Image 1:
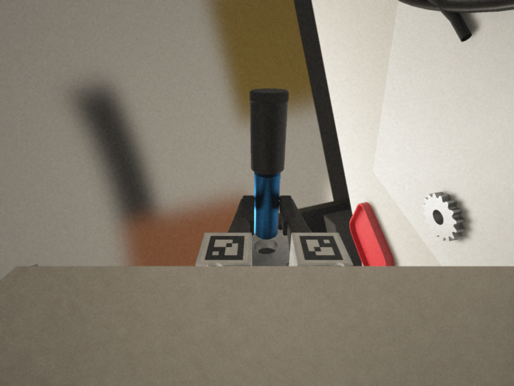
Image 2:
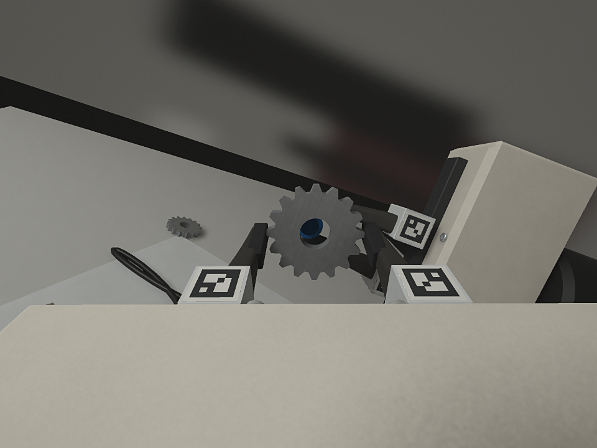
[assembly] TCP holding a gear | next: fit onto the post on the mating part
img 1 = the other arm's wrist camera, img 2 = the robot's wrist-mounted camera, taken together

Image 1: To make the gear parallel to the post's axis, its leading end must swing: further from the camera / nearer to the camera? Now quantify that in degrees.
1° nearer
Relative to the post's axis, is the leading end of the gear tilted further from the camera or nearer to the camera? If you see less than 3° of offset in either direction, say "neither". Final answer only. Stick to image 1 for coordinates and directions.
neither
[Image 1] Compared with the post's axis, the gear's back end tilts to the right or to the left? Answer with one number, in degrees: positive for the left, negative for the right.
-3
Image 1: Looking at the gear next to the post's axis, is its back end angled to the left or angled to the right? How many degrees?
3° right
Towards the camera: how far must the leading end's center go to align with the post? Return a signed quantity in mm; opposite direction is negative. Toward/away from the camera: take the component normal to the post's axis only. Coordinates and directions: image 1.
-2.6
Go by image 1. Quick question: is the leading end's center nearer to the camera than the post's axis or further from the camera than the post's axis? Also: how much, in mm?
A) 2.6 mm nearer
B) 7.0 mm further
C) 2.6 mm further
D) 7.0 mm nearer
A
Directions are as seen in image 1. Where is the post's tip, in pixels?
(266, 234)
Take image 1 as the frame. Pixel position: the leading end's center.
(266, 246)
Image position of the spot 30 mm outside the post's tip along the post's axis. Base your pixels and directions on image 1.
(265, 272)
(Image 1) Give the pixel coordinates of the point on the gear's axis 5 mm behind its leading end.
(266, 252)
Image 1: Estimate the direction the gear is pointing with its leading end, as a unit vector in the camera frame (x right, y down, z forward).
[-0.05, -0.88, -0.47]
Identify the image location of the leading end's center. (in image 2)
(314, 230)
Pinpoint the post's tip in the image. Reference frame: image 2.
(309, 226)
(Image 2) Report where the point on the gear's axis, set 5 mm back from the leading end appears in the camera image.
(315, 232)
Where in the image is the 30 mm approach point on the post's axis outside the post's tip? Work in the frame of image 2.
(310, 239)
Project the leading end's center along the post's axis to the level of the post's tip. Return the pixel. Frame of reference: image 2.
(314, 227)
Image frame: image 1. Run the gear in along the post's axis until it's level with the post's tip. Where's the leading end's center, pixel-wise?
(266, 237)
